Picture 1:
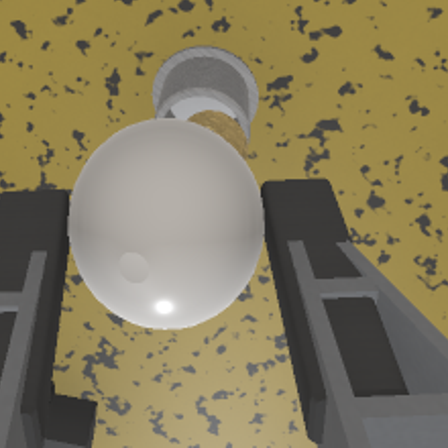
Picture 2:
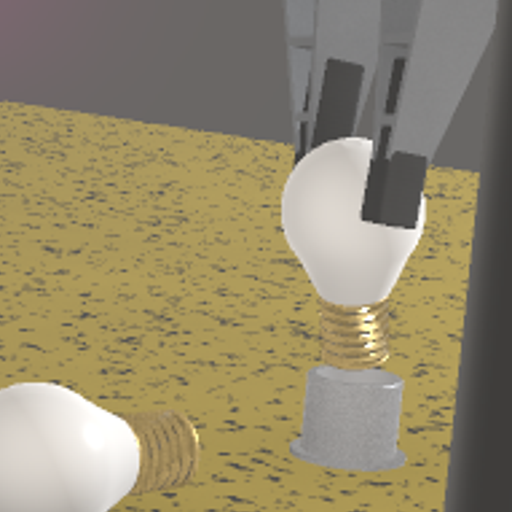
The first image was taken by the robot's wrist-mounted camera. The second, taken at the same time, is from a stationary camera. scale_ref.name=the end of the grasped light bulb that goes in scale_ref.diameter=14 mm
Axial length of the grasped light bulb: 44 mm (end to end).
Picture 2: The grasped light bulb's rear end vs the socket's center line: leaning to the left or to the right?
Left
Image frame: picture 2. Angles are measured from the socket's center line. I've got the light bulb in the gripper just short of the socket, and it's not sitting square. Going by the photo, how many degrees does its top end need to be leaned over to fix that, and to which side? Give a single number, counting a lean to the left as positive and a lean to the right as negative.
-6°
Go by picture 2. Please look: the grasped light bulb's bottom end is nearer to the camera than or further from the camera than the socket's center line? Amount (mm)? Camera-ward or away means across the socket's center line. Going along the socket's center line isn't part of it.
Further, 2 mm
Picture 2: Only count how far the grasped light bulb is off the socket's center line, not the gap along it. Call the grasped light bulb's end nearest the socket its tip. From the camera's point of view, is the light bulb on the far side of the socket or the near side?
The far side
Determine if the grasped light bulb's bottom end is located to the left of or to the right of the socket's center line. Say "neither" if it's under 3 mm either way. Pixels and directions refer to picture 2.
neither
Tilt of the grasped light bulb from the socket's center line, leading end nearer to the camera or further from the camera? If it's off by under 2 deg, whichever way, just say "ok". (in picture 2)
Further
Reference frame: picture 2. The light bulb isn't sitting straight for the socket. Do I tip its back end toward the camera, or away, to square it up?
Away
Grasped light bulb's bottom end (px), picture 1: (213, 145)
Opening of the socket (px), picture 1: (200, 133)
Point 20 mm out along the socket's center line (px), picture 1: (194, 196)
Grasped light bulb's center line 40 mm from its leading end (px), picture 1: (145, 250)
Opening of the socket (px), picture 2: (355, 375)
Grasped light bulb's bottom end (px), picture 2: (355, 356)
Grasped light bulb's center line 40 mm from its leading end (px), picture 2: (352, 164)
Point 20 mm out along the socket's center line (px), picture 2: (366, 274)
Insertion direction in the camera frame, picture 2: [-0.09, 0.97, 0.20]
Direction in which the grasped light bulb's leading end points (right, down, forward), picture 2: [0.03, 0.90, 0.43]
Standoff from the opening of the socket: 3 mm
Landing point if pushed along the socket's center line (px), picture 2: (353, 372)
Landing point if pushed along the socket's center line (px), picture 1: (213, 136)
